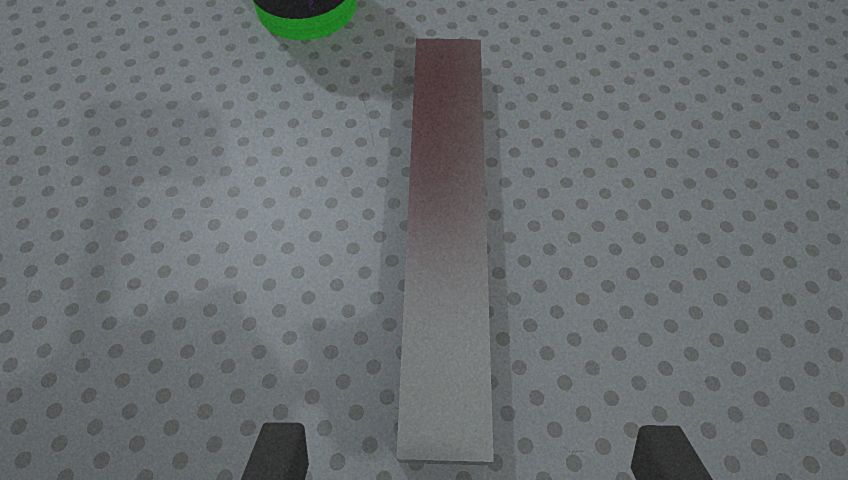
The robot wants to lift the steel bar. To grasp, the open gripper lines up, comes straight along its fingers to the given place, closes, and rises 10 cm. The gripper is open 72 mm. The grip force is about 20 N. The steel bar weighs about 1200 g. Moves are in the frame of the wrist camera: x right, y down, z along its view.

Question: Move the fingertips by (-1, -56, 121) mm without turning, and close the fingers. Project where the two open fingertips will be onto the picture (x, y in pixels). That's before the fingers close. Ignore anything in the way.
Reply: (365, 216) and (523, 217)

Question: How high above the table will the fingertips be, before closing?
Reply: 12 mm

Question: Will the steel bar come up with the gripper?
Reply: Yes.
